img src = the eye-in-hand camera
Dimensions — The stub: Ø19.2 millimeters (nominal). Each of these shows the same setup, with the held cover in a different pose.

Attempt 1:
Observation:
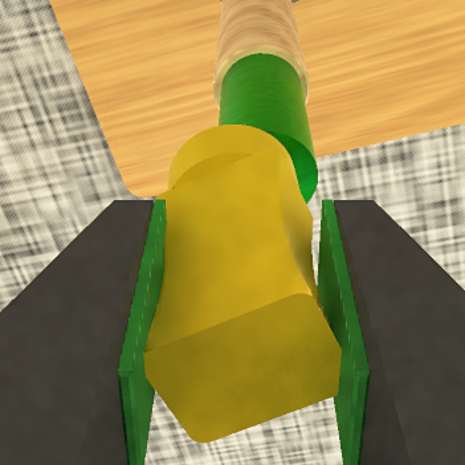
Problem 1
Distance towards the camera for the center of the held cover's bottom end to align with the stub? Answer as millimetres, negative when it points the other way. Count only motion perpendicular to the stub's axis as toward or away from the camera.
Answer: -0.2

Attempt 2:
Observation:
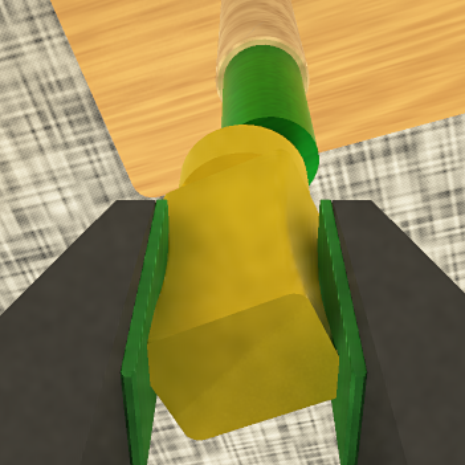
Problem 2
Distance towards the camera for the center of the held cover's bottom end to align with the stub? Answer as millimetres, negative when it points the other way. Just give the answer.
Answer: 0.2

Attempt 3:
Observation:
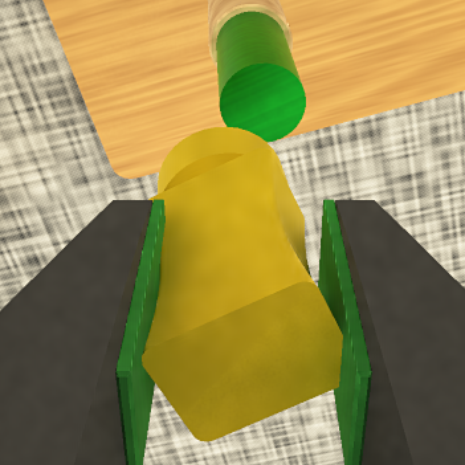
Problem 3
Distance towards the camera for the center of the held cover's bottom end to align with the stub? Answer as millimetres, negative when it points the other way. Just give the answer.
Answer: 2.1

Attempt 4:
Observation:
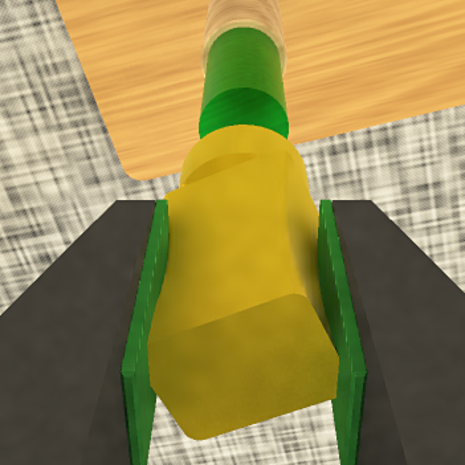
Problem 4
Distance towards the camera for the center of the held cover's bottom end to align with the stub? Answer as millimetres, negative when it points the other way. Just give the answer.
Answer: 0.0

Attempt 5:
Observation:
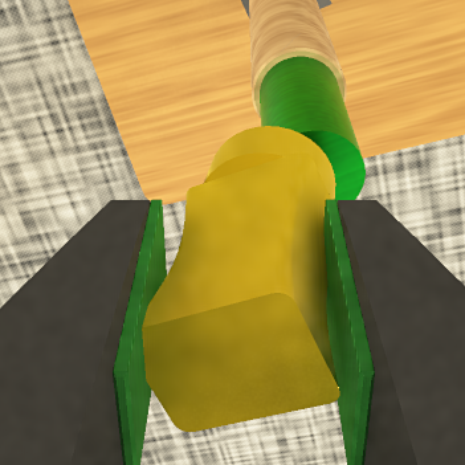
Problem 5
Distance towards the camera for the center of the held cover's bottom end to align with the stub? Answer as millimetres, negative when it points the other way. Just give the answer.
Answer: -1.8

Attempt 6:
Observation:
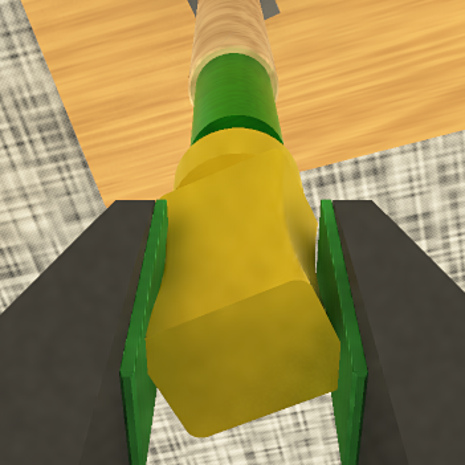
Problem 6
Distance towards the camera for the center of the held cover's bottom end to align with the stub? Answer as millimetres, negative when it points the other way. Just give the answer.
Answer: 0.1
